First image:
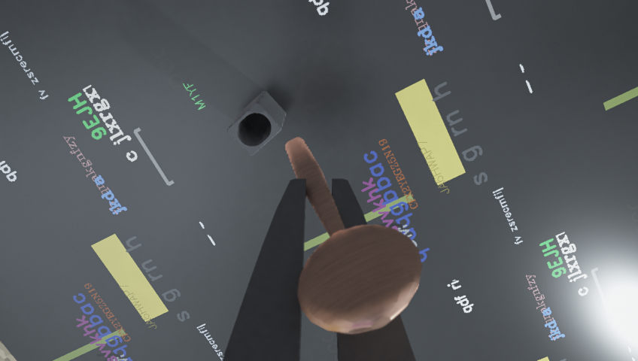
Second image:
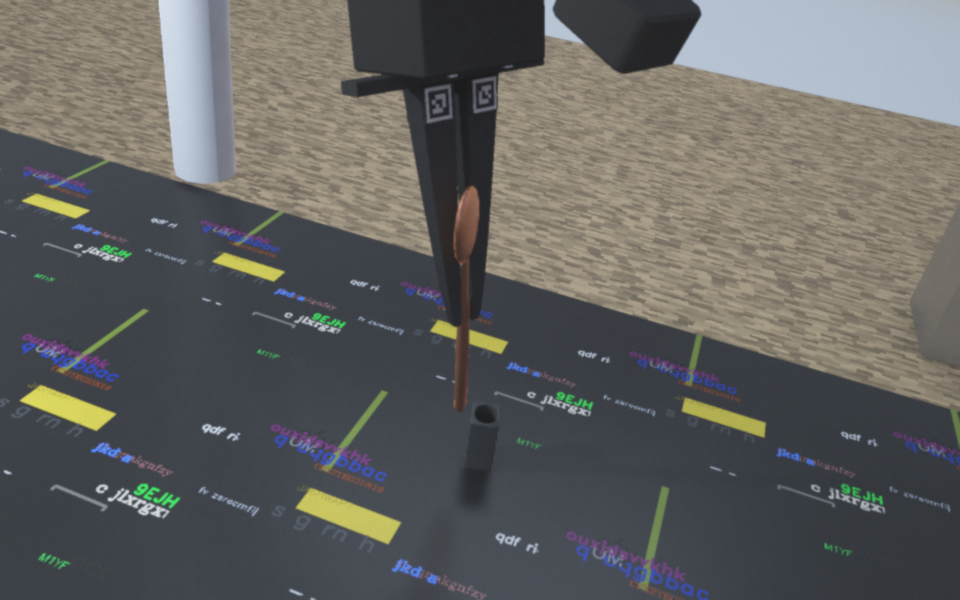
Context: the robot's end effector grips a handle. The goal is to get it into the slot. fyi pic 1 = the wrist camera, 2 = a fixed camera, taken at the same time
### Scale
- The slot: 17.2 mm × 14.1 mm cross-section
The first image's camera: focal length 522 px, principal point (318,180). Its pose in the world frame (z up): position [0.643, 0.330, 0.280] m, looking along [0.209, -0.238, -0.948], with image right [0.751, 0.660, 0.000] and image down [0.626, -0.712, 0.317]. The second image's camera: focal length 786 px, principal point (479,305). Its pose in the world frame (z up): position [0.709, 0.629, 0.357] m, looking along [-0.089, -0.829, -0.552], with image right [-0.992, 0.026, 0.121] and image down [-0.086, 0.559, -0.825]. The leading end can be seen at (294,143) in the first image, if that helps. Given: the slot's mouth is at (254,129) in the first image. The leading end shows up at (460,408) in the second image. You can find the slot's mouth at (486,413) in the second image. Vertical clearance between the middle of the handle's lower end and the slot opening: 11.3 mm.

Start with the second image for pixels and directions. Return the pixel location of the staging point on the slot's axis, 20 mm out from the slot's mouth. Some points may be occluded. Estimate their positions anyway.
(490,388)

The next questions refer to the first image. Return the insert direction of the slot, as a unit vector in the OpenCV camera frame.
[0.00, -0.32, 0.95]

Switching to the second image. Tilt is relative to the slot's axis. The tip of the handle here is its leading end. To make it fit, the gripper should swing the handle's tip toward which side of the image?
Left

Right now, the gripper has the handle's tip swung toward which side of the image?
Right

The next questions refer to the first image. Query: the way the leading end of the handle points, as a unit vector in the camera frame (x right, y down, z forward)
[-0.15, -0.28, 0.95]

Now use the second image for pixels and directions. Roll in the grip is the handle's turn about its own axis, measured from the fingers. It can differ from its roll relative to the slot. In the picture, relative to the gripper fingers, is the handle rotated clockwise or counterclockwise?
It's rotated counterclockwise.

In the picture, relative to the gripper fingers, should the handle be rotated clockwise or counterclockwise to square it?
It should be rotated clockwise.

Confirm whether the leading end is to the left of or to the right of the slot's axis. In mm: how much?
15.8 mm left

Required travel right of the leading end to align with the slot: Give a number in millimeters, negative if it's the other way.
15.8

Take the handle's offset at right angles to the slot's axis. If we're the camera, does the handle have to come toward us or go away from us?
away from us

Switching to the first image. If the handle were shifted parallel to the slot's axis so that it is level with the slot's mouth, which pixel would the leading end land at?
(295,137)

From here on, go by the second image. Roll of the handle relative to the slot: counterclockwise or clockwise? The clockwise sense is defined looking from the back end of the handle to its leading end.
clockwise

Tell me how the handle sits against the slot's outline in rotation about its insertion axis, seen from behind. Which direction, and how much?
Clockwise, 16.1 degrees

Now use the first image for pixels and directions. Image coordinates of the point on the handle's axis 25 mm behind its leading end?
(300,156)

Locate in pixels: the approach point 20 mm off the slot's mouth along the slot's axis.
(248,140)

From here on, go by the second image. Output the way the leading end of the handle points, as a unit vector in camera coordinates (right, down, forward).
[-0.04, 0.75, 0.66]

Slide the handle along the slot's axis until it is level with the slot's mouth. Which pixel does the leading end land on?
(458,422)

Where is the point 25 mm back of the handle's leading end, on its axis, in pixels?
(461,379)

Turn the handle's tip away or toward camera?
toward

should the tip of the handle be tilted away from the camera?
no
